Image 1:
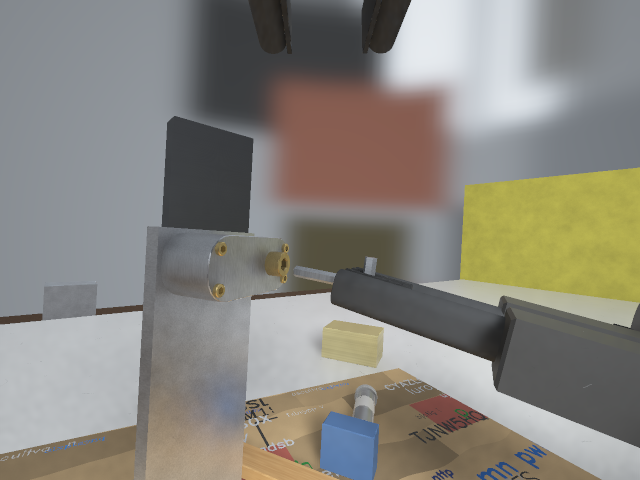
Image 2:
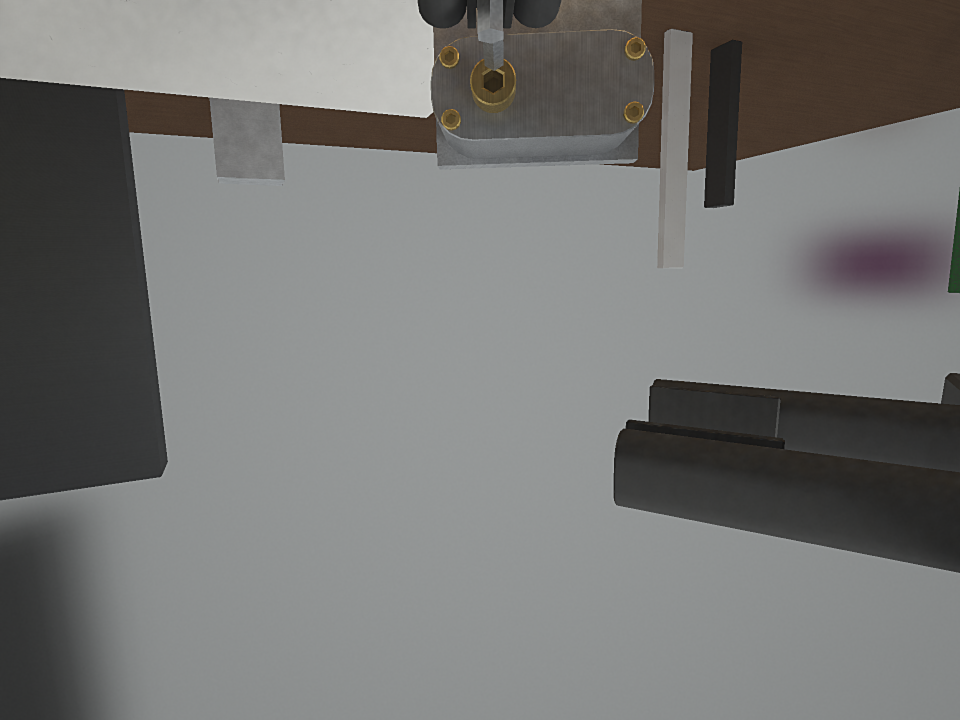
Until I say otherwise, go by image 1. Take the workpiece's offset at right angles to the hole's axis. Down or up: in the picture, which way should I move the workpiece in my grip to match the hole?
up
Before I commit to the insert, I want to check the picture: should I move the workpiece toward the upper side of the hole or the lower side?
Move it toward the upper side in the picture.
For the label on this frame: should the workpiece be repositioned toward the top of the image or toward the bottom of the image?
Top
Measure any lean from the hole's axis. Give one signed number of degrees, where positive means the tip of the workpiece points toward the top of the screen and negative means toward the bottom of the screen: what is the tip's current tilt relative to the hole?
5.4
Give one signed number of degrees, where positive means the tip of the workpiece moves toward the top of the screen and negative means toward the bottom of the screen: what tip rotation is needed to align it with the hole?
-5.4
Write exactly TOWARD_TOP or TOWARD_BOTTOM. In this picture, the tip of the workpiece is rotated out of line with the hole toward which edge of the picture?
TOWARD_TOP
